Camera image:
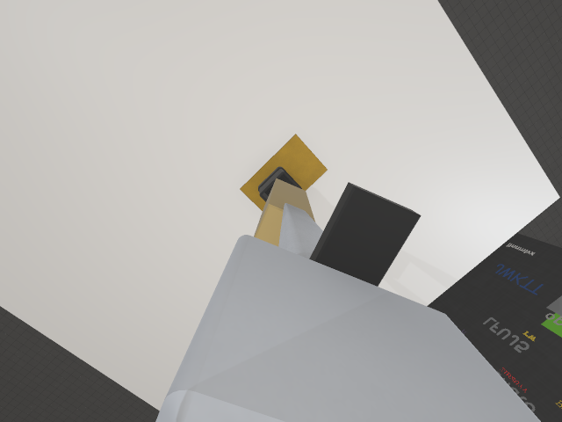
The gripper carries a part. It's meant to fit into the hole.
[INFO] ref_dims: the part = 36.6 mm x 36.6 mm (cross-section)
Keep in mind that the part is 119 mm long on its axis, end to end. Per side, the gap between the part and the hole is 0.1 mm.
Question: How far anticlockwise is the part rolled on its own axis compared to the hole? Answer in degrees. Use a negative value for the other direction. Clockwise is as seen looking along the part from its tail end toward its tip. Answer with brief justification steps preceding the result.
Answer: Across its tip, its midline runs from [271, 192] to [298, 204]
Matched to the hole, that would run from [274, 188] to [294, 209]
So it's rolled about 23° anticlockwise
So: 23
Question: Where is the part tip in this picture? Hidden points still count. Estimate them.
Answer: [284, 198]
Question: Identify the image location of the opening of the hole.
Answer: [282, 195]
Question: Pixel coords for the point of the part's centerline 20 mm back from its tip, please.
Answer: [284, 202]
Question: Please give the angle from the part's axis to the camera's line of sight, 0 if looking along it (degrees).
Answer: 13 degrees
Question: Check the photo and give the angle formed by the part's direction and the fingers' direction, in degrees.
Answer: 1 degree
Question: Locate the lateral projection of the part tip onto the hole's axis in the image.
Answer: [284, 198]
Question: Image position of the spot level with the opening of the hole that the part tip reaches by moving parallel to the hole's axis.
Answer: [282, 195]
